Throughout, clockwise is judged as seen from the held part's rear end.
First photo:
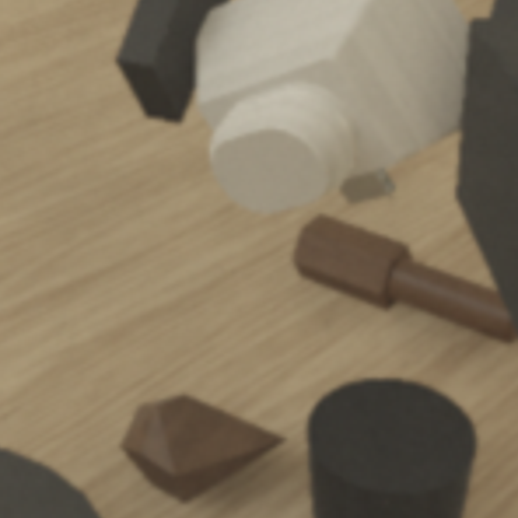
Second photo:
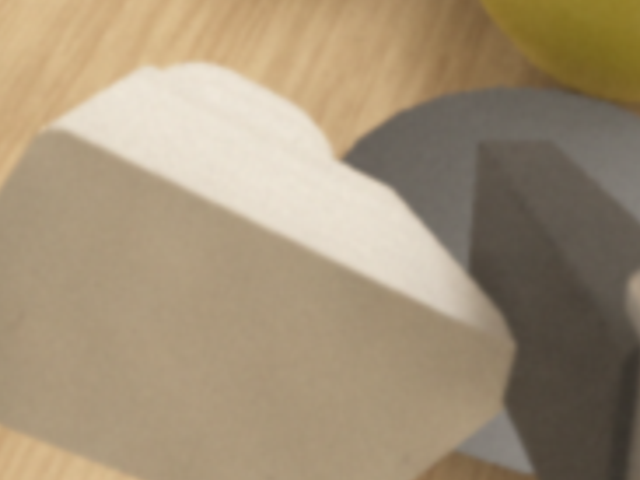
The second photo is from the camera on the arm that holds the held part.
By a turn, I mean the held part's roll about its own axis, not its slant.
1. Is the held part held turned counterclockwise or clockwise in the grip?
Clockwise

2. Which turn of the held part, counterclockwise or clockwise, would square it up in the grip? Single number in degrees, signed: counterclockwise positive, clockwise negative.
31
